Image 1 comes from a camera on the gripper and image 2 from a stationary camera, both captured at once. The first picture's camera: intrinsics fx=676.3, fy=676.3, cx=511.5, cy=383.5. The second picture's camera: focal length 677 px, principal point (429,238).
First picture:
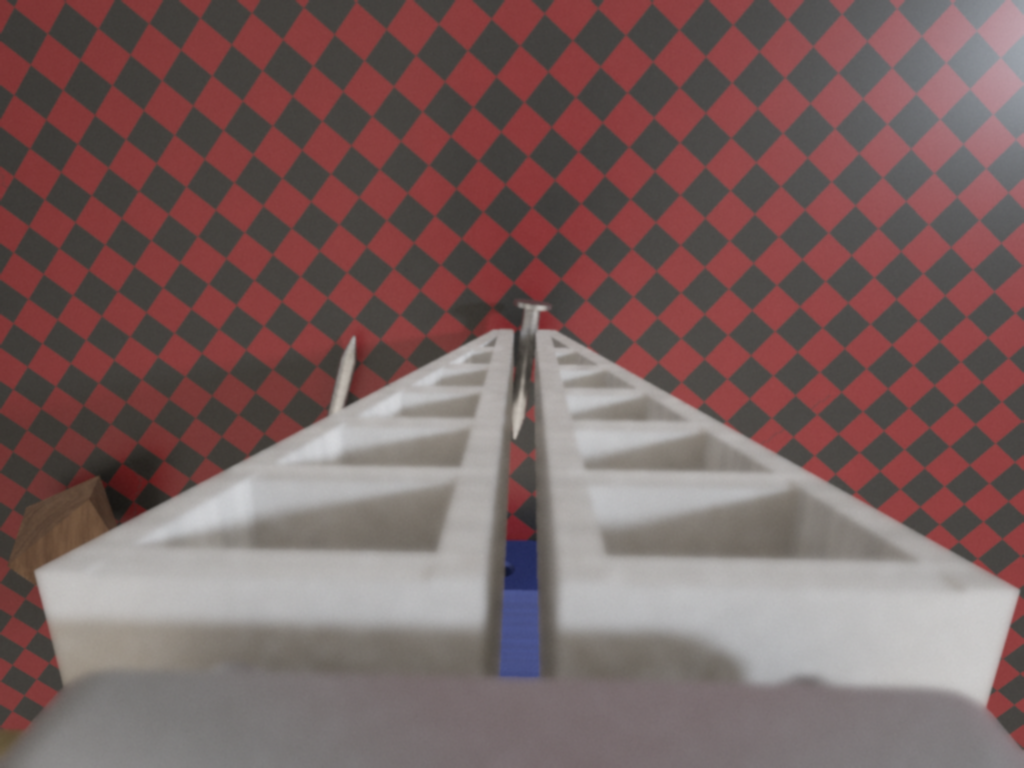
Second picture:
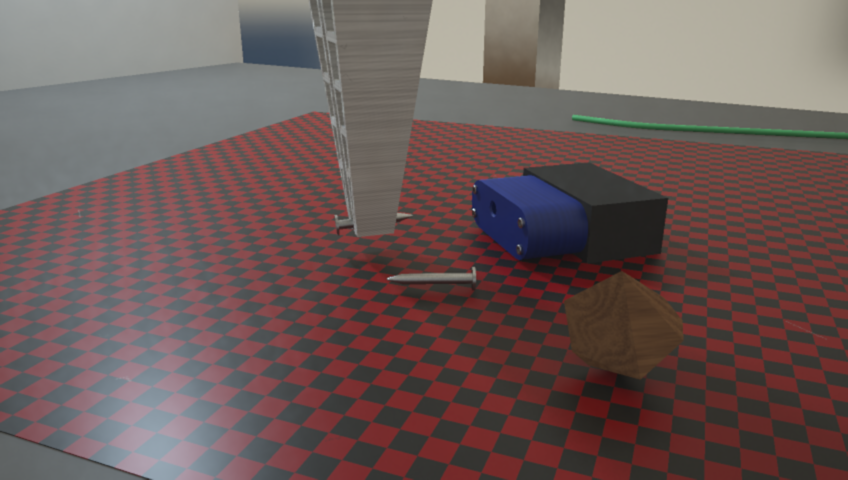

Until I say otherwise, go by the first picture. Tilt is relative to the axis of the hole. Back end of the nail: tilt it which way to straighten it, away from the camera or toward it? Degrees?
Toward the camera, 4°

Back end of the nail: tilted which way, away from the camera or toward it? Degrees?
Away from the camera, 4°

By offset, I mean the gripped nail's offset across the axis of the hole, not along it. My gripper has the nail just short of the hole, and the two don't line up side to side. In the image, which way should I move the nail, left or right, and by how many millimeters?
Left, 3.2 mm

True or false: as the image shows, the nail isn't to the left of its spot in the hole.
True

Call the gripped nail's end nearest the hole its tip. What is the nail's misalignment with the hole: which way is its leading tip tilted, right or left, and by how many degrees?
Left, 7 degrees

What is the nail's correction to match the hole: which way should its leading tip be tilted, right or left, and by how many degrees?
Right, 7 degrees
